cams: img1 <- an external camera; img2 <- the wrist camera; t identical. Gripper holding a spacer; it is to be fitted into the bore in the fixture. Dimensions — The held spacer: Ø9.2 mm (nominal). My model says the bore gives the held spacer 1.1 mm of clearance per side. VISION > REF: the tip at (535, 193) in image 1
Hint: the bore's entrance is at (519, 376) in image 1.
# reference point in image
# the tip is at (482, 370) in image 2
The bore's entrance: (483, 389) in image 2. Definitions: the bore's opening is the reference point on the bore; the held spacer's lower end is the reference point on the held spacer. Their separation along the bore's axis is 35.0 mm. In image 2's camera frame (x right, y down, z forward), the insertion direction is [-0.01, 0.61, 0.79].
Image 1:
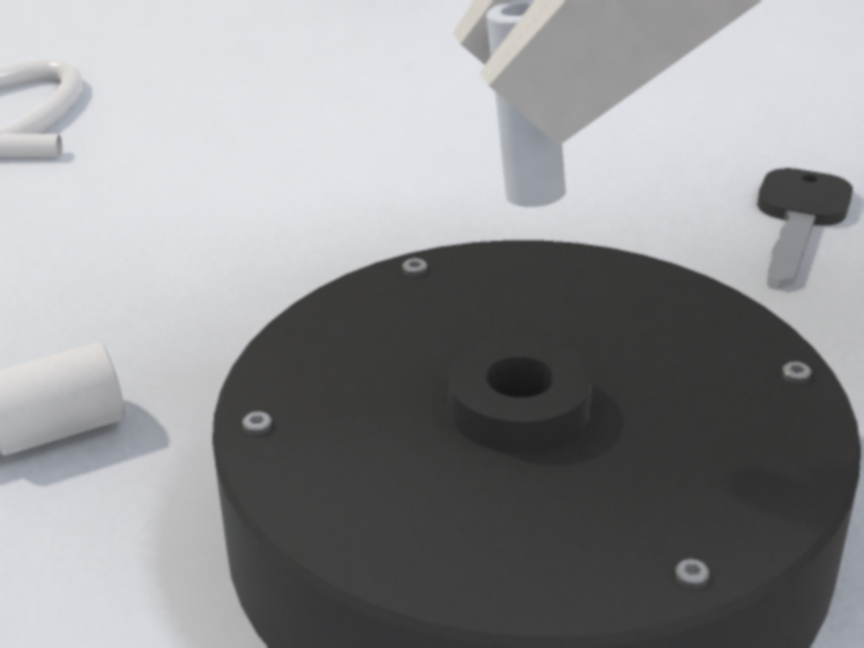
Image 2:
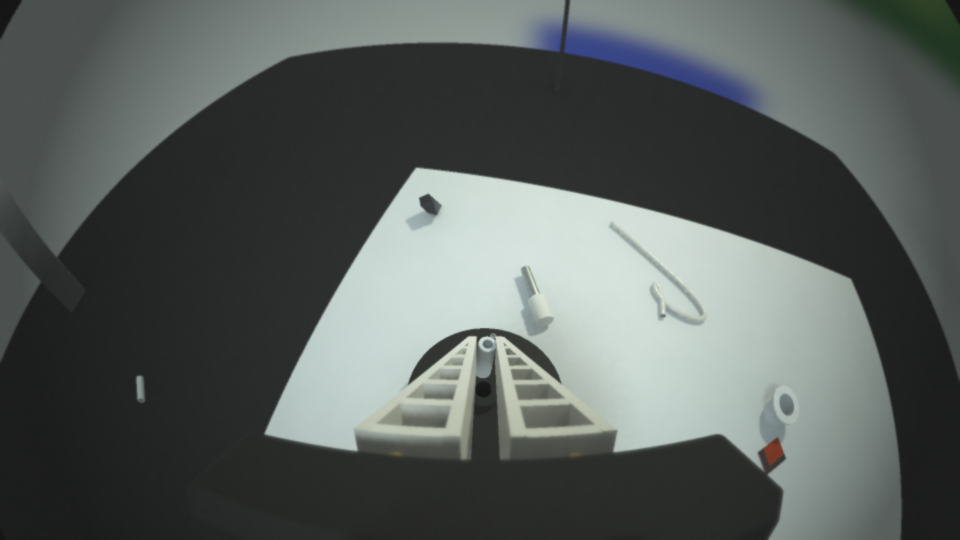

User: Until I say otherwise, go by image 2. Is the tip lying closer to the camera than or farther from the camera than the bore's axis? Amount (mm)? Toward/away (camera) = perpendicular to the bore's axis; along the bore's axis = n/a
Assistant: 1 mm closer
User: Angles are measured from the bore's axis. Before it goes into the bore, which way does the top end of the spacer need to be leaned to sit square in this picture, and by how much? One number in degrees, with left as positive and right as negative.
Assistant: 4.4°
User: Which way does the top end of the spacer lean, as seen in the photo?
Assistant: Right
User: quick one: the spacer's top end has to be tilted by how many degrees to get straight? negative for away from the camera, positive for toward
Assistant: +5.4°
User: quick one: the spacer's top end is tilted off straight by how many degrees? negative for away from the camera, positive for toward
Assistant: -5.4°
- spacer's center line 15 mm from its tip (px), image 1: (527, 100)
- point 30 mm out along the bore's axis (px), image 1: (524, 220)
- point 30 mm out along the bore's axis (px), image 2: (483, 372)
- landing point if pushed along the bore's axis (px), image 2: (481, 391)
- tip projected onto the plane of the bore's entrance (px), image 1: (529, 378)
